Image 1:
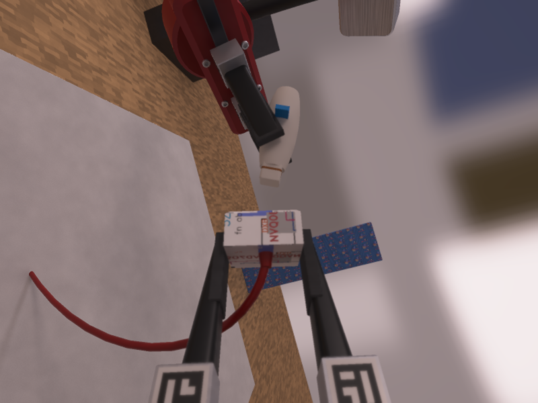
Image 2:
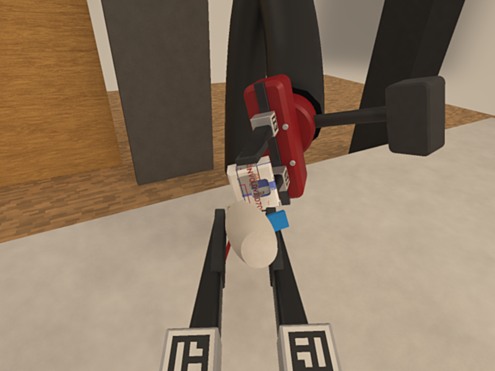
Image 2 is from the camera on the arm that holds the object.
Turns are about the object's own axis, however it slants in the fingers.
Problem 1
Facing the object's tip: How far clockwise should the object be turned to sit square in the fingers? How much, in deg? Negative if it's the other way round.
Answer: -15
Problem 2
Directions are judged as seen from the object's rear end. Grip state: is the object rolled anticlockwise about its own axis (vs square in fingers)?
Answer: Yes
